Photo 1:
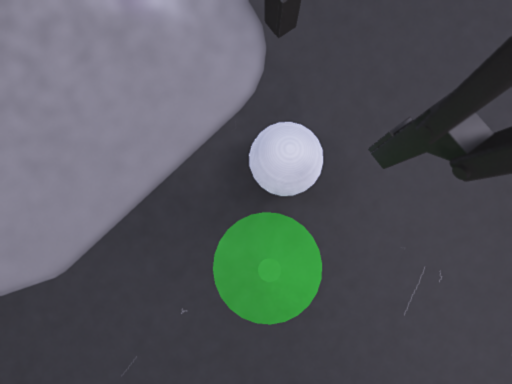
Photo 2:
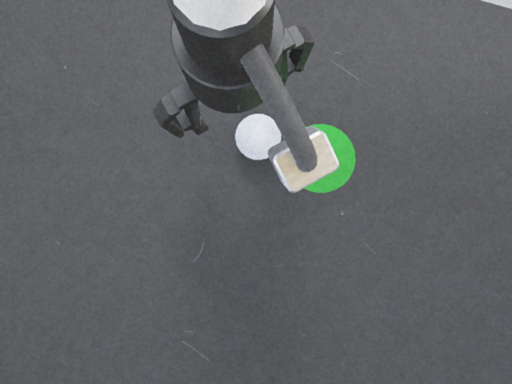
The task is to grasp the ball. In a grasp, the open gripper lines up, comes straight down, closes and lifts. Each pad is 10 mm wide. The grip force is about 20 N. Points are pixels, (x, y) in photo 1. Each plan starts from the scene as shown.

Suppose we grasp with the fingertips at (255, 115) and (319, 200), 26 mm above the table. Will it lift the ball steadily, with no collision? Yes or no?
Yes

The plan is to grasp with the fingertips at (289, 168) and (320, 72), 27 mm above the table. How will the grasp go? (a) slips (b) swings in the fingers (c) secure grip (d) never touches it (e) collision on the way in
e

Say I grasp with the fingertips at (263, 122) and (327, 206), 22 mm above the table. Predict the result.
It's held firmly, and lifts cleanly.

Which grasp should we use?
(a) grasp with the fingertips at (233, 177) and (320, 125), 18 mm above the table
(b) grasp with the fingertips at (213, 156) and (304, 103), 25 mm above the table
(a)

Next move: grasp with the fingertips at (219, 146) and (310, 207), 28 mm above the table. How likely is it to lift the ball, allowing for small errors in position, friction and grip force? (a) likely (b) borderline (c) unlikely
c

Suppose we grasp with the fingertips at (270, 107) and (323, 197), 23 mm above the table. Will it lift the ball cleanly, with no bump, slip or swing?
Yes.

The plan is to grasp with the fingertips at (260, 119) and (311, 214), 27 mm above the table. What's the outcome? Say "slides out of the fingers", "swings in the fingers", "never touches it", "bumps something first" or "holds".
holds

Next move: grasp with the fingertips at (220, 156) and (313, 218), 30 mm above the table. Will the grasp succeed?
No.

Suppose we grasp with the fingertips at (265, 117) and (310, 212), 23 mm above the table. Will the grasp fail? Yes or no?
No
